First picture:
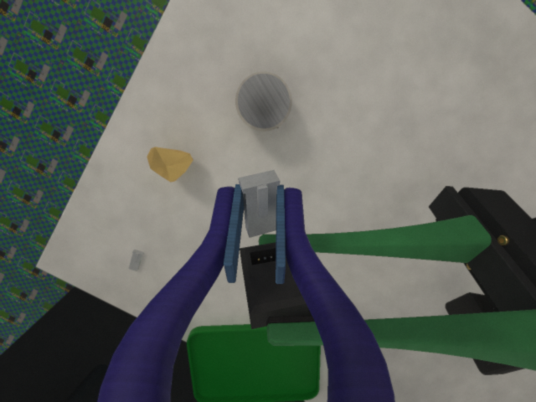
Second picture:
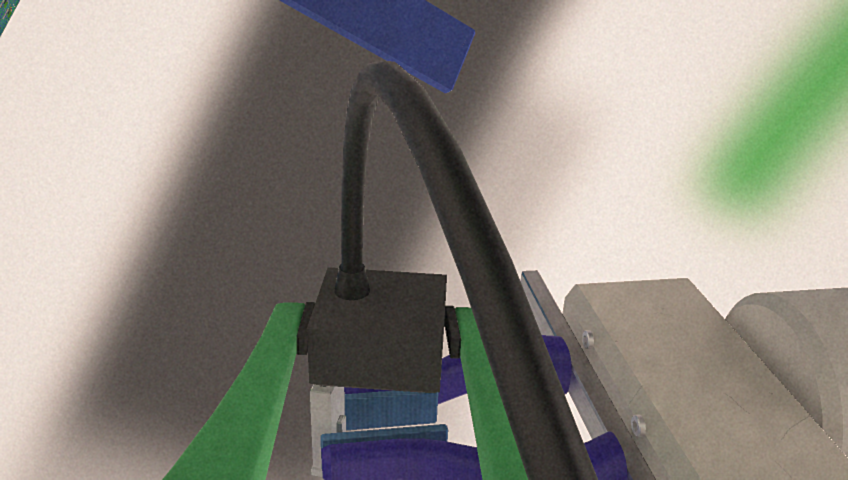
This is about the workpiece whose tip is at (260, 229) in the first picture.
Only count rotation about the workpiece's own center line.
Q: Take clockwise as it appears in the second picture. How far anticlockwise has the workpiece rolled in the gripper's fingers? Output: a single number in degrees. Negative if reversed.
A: -20
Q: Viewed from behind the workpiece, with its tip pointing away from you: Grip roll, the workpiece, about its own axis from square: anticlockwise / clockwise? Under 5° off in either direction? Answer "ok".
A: anticlockwise
